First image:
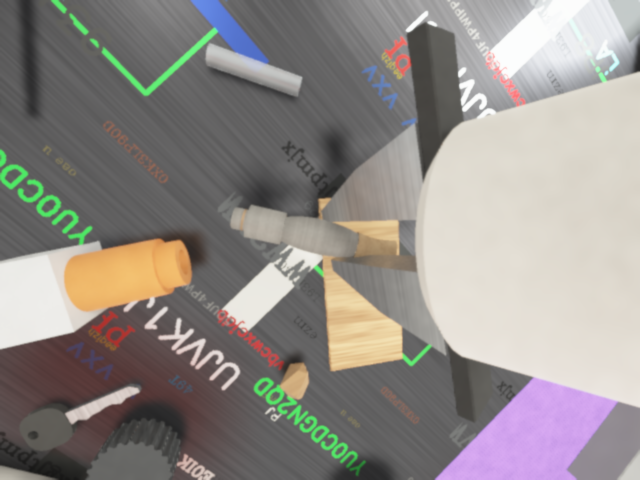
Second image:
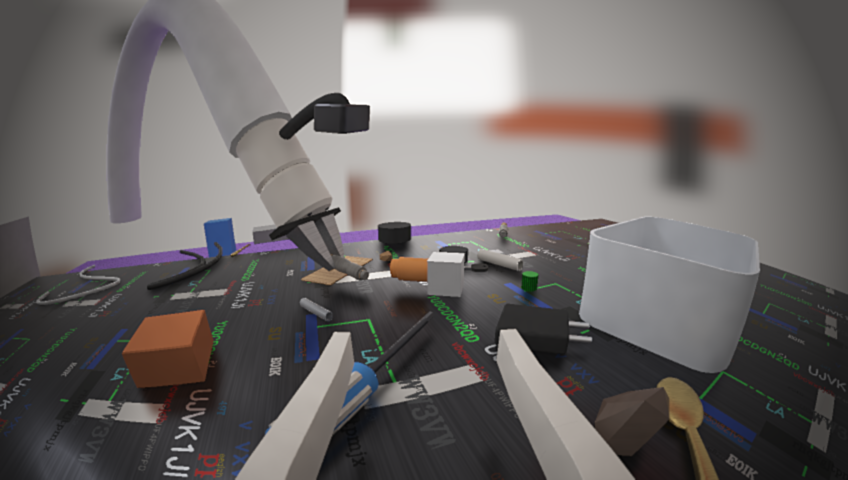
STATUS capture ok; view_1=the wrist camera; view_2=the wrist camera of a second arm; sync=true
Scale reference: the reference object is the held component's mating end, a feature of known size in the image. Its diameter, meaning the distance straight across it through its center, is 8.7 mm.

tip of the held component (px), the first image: (233, 217)
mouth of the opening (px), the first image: (183, 262)
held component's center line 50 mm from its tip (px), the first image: (353, 244)
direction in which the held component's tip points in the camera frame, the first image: [-0.97, -0.22, -0.09]
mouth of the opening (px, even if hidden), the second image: (392, 268)
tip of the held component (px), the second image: (366, 275)
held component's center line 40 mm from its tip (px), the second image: (338, 263)
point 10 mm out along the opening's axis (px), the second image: (382, 267)
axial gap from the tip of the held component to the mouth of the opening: 22 mm
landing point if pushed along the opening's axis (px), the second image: (388, 277)
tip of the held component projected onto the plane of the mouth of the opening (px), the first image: (178, 228)
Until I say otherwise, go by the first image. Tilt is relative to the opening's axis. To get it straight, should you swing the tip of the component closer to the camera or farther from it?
closer
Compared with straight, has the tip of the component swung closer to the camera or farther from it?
farther
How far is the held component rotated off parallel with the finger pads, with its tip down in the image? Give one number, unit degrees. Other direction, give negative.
-25
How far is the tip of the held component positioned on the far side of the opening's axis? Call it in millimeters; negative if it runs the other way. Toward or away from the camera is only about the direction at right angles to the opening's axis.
3
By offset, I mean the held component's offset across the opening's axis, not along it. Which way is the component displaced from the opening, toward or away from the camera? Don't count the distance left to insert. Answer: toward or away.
away
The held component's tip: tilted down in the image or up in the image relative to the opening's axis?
up
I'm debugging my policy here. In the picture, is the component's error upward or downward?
Upward
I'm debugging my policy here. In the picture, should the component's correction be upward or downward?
Downward
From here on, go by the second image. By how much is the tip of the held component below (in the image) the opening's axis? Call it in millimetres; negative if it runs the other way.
9
